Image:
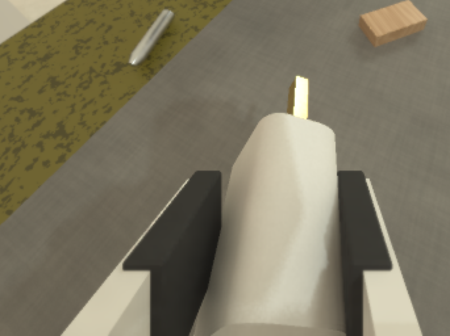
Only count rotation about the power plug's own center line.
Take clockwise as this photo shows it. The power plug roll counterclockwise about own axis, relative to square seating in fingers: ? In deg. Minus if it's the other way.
-25

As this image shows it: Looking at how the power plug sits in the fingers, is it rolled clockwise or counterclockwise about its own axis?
clockwise
